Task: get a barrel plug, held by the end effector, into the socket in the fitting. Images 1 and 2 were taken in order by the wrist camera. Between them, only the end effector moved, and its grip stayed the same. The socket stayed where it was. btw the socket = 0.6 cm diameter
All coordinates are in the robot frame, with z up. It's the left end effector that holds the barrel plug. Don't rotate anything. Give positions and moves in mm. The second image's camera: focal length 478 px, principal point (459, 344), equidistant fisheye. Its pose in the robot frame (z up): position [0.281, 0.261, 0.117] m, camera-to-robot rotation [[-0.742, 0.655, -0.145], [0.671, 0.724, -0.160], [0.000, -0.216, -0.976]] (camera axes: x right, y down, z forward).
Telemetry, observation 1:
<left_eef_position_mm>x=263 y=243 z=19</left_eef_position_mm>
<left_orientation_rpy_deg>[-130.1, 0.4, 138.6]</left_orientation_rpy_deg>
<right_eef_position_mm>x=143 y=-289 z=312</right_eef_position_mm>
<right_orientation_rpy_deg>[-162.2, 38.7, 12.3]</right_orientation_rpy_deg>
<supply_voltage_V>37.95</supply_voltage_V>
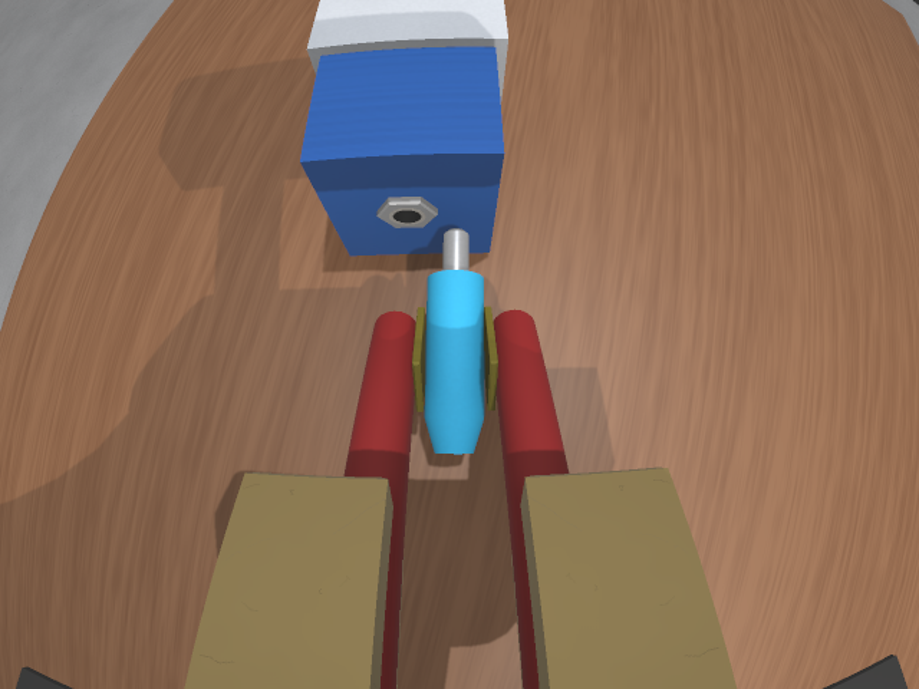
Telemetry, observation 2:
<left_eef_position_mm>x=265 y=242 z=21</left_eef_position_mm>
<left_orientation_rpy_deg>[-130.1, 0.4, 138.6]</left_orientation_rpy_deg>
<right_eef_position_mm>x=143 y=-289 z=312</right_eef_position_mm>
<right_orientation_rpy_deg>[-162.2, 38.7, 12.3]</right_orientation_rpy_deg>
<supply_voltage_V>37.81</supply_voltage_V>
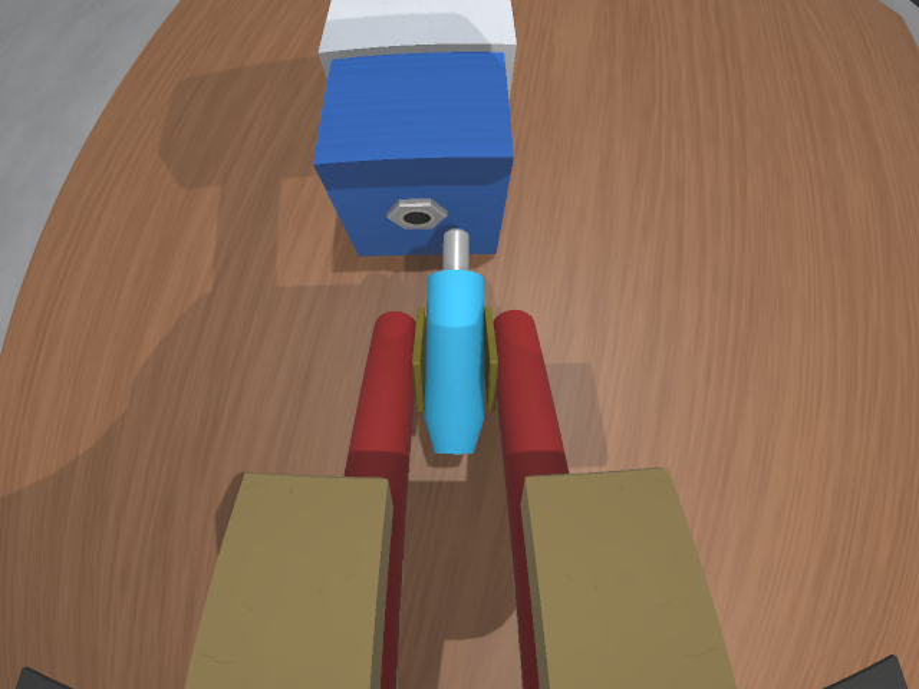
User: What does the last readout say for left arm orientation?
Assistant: [-130.1, 0.4, 138.6]
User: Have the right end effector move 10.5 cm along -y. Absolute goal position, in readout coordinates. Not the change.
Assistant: x=143 y=-394 z=312
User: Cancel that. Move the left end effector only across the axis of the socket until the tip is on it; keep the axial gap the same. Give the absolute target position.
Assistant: x=271 y=236 z=24
